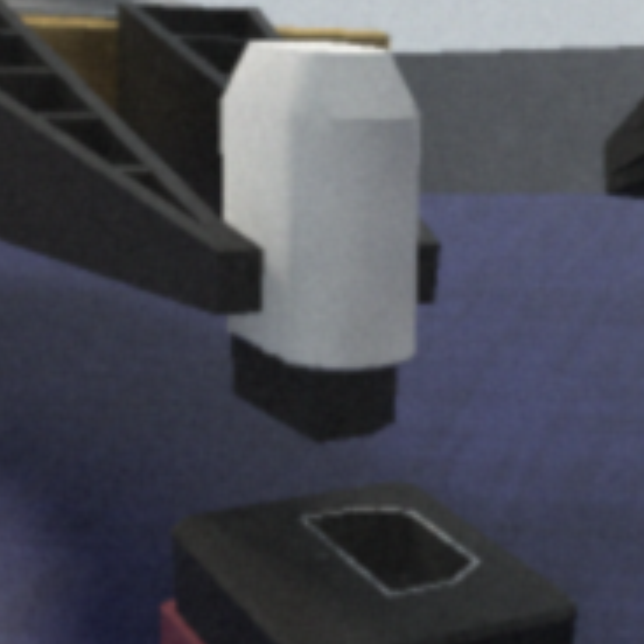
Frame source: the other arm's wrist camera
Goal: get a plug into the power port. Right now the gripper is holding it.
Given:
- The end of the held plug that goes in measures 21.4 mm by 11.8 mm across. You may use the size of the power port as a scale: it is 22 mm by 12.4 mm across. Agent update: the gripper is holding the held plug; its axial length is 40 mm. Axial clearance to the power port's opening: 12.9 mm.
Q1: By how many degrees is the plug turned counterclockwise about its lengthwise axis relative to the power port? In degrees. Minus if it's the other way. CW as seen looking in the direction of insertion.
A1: 2
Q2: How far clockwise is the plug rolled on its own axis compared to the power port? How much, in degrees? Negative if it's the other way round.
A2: -2
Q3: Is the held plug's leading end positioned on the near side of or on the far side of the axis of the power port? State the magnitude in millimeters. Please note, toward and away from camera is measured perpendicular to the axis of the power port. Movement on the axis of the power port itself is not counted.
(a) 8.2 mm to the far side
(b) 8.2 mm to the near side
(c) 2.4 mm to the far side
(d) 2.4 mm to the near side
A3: a
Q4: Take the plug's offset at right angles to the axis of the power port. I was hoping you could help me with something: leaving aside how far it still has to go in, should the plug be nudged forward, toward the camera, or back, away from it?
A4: forward
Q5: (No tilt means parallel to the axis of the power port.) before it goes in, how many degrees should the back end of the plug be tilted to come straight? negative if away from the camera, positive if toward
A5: +3°
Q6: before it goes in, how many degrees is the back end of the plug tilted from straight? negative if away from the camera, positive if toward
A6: -3°
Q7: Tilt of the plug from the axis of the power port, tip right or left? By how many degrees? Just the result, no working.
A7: 1° right
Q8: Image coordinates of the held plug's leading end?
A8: [318, 412]
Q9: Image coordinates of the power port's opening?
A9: [394, 545]
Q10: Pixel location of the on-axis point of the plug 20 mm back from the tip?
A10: [318, 235]
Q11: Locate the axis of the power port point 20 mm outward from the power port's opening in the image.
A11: [399, 376]
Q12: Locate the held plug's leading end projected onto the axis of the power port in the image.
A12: [397, 439]
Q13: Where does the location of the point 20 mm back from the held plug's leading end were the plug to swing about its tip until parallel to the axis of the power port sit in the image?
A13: [320, 237]
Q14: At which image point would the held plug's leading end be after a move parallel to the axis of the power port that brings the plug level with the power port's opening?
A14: [317, 515]
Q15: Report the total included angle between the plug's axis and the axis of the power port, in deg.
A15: 3
